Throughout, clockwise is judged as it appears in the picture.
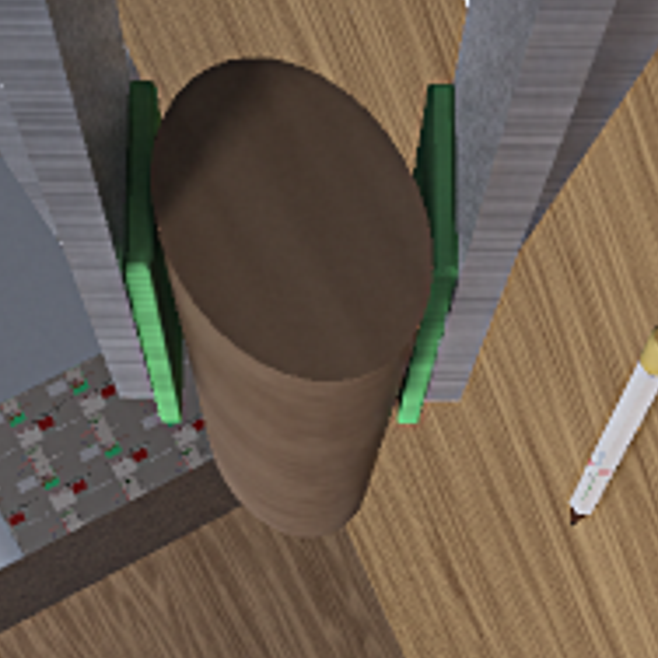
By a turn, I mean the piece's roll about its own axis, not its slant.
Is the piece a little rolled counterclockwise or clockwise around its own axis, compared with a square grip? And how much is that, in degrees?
Counterclockwise, 30 deg
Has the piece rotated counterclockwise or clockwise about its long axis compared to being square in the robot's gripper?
Counterclockwise
